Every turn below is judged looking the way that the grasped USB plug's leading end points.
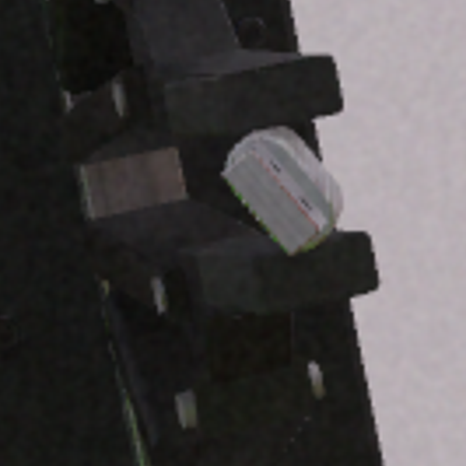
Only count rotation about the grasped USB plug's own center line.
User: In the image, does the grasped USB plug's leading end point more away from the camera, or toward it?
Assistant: toward
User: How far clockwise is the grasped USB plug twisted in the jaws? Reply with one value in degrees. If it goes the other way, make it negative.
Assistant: 29
